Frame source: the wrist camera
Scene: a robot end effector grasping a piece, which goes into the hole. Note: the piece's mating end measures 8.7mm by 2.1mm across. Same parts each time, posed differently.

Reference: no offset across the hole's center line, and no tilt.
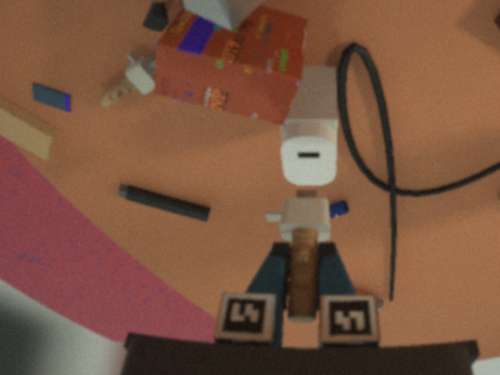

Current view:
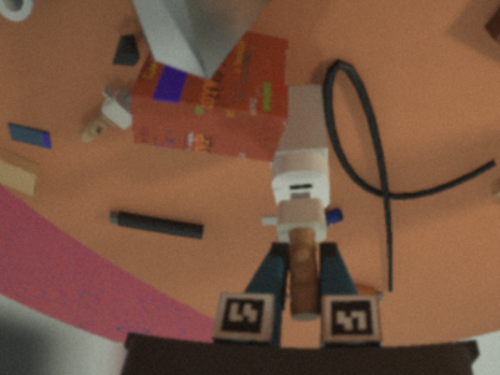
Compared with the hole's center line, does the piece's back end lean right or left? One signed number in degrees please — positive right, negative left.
-1
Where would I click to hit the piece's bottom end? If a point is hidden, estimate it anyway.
[300, 193]
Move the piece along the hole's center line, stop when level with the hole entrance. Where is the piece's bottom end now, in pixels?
[299, 182]

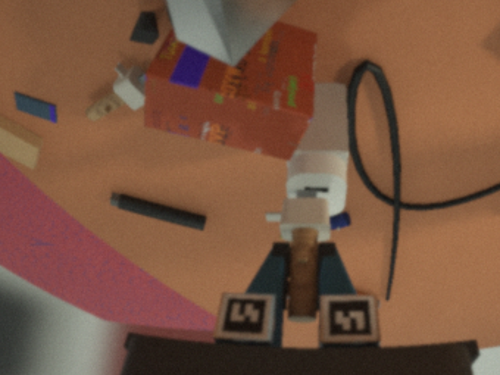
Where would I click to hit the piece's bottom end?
[306, 190]
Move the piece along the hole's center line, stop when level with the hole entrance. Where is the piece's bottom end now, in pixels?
[306, 190]

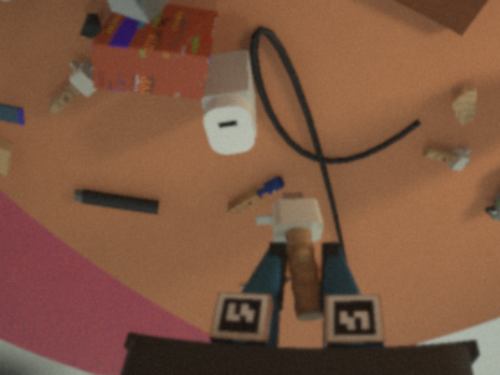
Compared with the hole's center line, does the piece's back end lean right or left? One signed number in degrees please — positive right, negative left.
-1
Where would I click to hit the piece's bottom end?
[292, 193]
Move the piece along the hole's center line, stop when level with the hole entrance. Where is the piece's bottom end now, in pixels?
[281, 113]

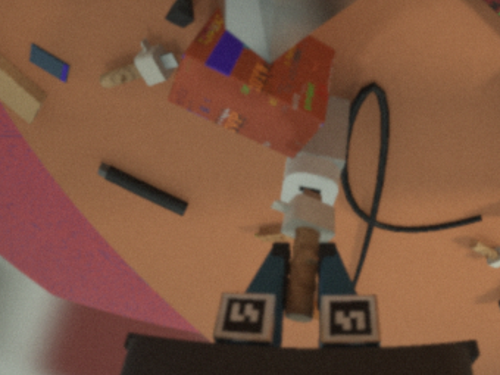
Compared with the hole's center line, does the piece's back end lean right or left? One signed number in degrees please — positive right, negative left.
+1
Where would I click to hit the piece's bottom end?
[312, 192]
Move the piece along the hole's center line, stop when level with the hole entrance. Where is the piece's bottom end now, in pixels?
[314, 178]

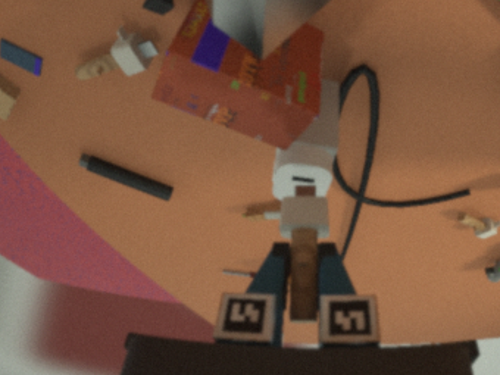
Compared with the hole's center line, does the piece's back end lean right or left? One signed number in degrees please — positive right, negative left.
+2
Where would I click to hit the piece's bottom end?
[305, 186]
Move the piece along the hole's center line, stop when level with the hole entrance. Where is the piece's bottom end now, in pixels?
[306, 169]

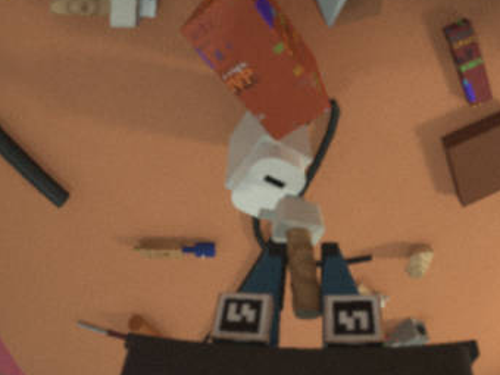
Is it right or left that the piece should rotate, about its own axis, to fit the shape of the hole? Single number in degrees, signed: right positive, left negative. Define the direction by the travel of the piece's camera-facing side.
+16
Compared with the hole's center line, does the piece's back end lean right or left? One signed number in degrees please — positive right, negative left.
0
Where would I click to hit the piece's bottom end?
[294, 196]
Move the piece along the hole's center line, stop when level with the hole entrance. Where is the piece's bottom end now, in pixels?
[293, 189]
